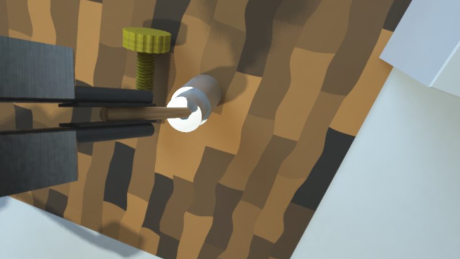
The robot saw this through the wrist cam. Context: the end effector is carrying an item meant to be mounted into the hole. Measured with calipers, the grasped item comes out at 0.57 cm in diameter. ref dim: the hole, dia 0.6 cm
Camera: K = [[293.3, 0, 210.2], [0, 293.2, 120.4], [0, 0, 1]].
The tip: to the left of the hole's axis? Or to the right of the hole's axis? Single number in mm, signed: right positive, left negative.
4

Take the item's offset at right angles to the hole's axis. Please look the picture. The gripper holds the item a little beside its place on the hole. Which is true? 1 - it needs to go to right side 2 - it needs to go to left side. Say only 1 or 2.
2

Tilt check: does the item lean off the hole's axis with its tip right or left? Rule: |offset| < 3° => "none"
right

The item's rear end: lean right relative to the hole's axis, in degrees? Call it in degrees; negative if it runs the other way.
-22

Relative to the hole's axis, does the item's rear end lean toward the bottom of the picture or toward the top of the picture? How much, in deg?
up, 16°

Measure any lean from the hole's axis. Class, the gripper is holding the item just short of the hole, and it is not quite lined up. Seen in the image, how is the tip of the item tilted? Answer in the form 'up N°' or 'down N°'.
down 16°

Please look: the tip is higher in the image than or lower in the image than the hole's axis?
higher

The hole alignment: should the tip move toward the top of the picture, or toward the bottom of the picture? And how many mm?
down, 3 mm
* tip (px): (189, 112)
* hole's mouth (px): (183, 114)
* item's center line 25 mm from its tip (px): (156, 113)
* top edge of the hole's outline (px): (183, 109)
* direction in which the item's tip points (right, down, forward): [0.57, -0.04, 0.82]
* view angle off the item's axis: 39°
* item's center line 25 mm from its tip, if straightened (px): (173, 131)
